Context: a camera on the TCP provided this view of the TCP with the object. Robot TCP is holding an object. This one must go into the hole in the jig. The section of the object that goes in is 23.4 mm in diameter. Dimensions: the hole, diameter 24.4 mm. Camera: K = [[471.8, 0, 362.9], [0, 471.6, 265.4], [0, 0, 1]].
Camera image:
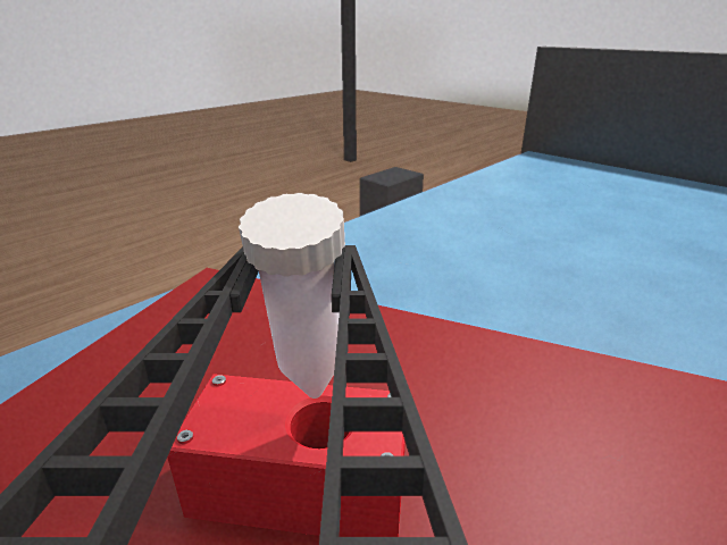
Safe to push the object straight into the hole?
No. Tilt the object's rear end 2° right and 10° farther from the camera, pivoting on its lower end. Shift the object 1.5 mm right. Then guide it straight in.

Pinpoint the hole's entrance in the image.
(320, 420)

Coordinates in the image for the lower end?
(314, 392)

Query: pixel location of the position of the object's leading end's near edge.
(315, 398)

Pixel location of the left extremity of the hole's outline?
(289, 423)

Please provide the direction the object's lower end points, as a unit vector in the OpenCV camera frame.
[0.02, 0.79, 0.62]

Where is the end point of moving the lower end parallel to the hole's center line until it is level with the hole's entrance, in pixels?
(316, 420)

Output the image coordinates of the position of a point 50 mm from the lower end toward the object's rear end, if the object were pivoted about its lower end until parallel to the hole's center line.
(307, 278)

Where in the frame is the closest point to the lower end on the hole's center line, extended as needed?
(319, 392)

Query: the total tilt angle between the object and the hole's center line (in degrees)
11°
